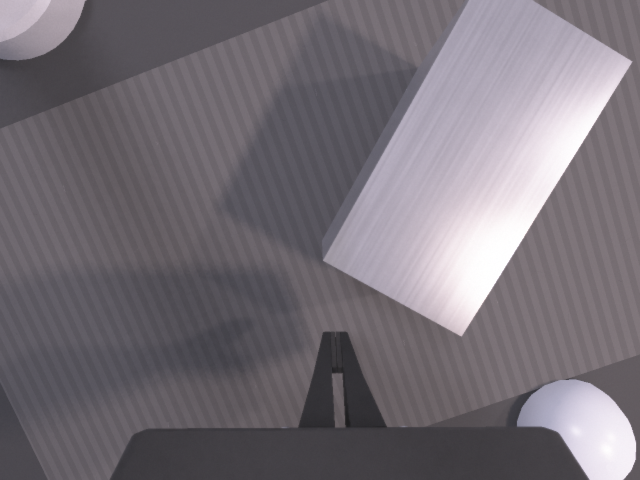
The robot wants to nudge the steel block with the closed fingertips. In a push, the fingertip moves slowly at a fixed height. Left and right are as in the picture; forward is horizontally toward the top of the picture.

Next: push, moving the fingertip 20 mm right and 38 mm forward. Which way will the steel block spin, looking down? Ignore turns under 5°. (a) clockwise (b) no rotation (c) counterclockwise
b

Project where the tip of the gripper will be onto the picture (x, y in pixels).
(379, 254)
